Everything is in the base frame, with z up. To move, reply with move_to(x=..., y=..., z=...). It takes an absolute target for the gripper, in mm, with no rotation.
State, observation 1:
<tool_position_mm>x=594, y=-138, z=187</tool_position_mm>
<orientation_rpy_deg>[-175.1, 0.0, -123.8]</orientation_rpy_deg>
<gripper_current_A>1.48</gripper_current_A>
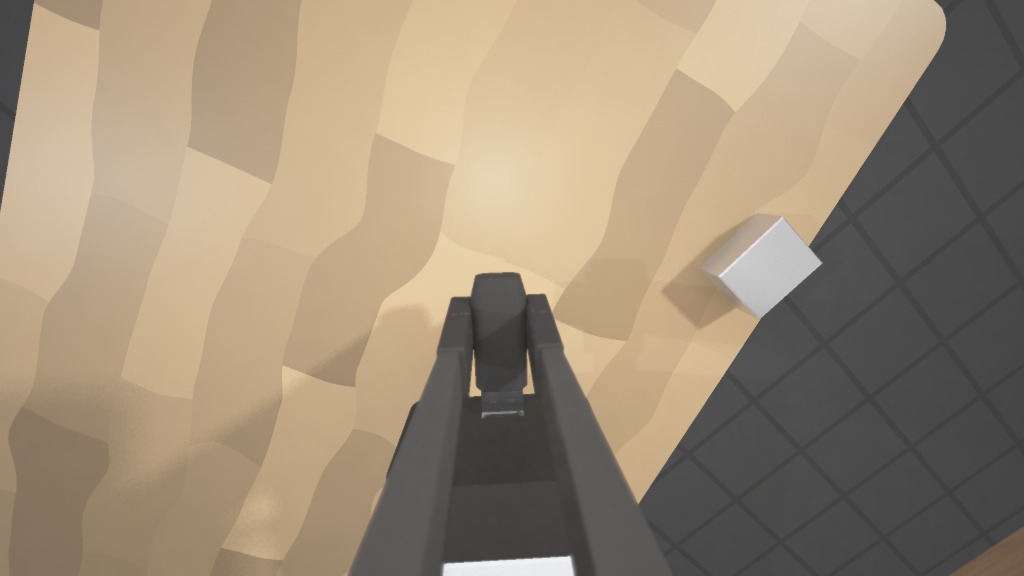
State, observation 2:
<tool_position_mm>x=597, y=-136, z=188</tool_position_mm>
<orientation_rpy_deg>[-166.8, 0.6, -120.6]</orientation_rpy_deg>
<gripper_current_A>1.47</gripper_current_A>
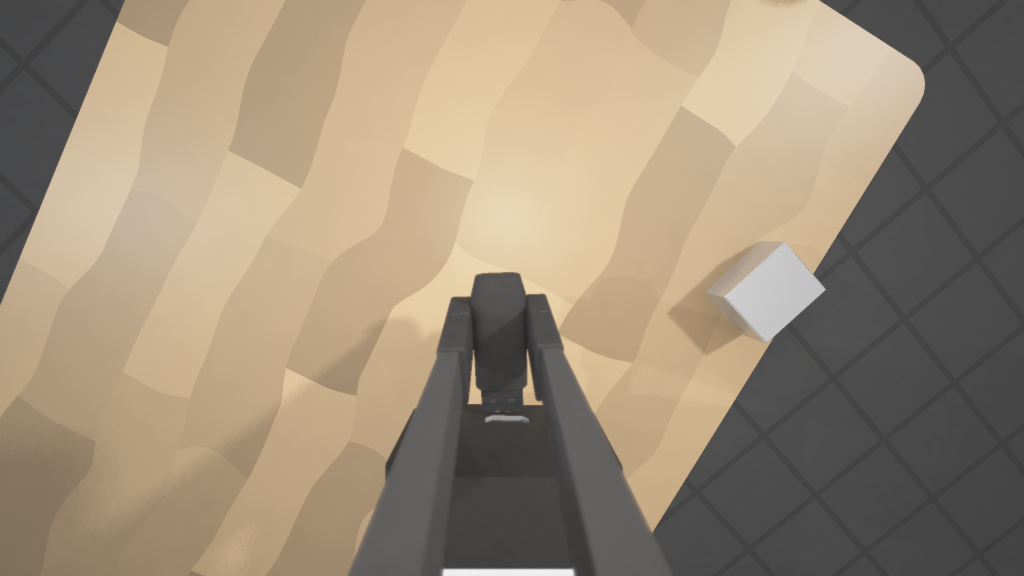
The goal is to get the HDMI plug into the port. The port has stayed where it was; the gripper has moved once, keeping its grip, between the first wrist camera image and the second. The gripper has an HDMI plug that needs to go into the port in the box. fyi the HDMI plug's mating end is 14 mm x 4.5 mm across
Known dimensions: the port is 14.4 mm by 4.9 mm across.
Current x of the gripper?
597 mm
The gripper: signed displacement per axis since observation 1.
x=3, y=2, z=1
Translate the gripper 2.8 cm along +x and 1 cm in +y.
move_to(x=625, y=-126, z=188)
